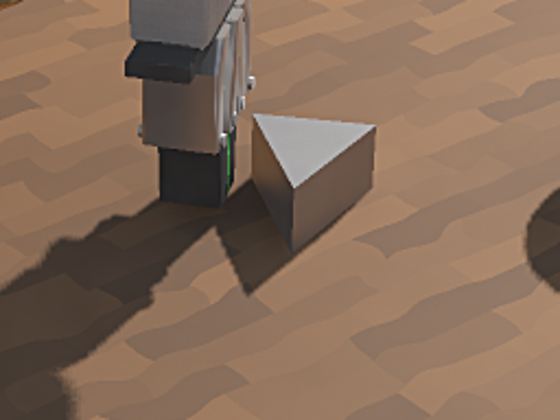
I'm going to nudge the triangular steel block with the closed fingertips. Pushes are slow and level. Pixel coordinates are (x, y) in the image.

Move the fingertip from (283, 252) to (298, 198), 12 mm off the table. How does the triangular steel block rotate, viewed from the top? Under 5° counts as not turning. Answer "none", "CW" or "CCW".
none
